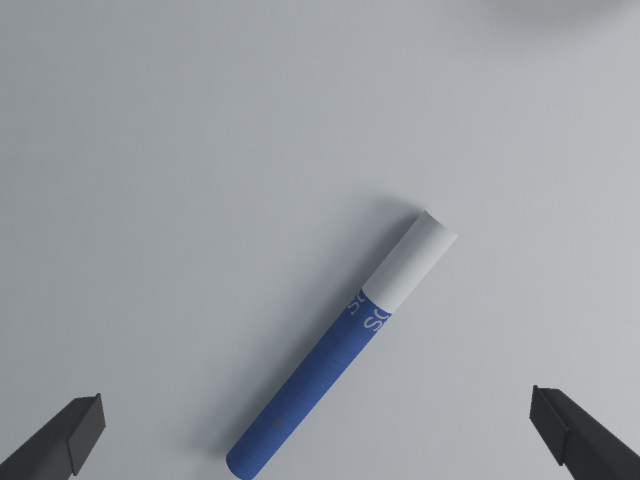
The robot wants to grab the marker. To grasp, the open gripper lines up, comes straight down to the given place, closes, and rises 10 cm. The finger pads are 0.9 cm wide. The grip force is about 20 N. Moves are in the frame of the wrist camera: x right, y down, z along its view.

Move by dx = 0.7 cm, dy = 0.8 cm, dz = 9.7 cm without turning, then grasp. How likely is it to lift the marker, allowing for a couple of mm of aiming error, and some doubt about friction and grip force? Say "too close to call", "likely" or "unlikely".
likely
